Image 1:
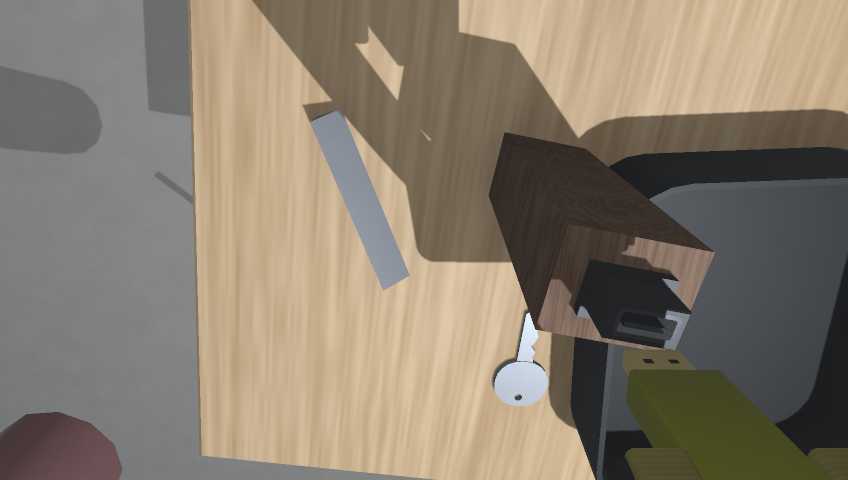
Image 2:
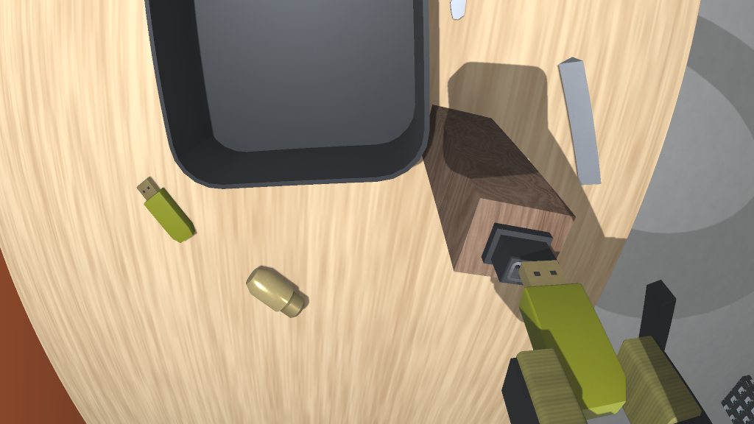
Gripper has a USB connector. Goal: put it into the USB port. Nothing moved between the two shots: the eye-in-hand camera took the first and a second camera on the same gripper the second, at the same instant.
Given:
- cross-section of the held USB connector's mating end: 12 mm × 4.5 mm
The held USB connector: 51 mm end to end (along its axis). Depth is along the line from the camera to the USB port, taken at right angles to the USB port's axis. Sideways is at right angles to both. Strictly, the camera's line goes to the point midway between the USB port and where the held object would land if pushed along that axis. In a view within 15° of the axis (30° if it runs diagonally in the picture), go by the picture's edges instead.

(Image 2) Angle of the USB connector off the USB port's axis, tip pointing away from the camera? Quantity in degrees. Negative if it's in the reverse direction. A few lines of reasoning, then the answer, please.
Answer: Tip at (537, 266)
50 mm back along its center line: (596, 410)
If it were straight, that would be at (602, 397)
The difference has a component of 9.3 px away from the camera
At about 1.95 px/mm, that's 9.3 / 1.95 = 4.8 mm
Its rear end leans asin(4.8 / 50) = 6° that way, so its tip points toward the camera
Answer: -6

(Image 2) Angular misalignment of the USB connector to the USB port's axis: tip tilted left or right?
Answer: Right

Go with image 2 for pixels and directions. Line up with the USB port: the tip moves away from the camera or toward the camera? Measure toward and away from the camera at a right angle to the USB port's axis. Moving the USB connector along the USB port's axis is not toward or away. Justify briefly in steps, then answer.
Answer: Image 2: tip at (537, 266), USB port at (530, 273)
Image 1: tip at (649, 358), USB port at (647, 326)
Let g be the gap along the axis, d the offset away from image 2's camera, and s the offset to the right in image 2
s ≈ 3.2 mm
In image 2 it looks -1.0 mm out along the axis: 0.68 g + 0.74 d - 0.01 s = -1.0
In image 1 it looks 6.1 mm out along the axis: 0.59 g - 0.8 d - 0.06 s = 6.1
Solving: g = 4.0 mm, d = -4.9 mm
Answer: Away

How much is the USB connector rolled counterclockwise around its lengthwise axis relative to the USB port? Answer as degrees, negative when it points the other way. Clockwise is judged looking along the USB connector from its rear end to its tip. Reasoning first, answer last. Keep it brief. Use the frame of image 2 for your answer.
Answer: Across its tip, its midline runs from (519, 266) to (555, 265)
Matched to the USB port, that would run from (520, 263) to (554, 268)
So it's rolled about 11° counterclockwise
Answer: +11
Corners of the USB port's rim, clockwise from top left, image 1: (623, 310), (678, 321), (669, 340), (616, 331)
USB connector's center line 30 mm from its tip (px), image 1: (715, 441)
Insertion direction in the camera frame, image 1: [0.01, -0.36, 0.93]
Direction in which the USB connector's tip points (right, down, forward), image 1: [0.02, -0.26, 0.96]
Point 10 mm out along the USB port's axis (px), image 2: (539, 293)
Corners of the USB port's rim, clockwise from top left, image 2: (515, 264), (550, 269), (543, 282), (509, 277)
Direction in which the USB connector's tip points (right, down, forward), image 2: [-0.02, -0.56, 0.83]
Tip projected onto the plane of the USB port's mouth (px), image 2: (533, 258)
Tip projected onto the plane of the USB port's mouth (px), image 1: (643, 348)

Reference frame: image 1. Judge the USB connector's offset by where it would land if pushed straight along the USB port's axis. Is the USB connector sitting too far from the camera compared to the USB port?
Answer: Yes

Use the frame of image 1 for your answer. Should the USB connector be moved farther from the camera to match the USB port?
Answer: No

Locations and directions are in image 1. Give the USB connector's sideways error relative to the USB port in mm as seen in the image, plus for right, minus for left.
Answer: -3.5 mm

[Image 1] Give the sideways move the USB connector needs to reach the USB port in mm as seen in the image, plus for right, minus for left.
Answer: +3.5 mm
